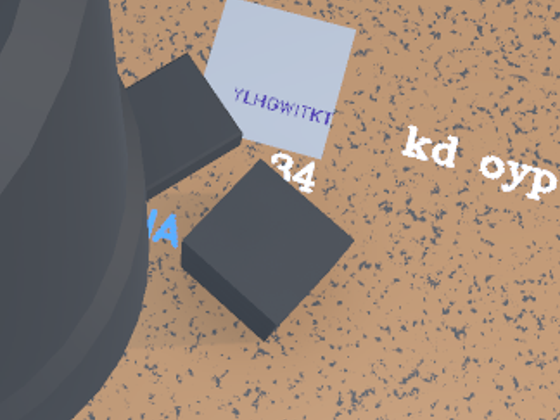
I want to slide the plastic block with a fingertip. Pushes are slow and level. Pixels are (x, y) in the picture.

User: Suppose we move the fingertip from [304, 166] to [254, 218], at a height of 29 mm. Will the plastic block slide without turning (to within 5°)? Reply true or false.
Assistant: false
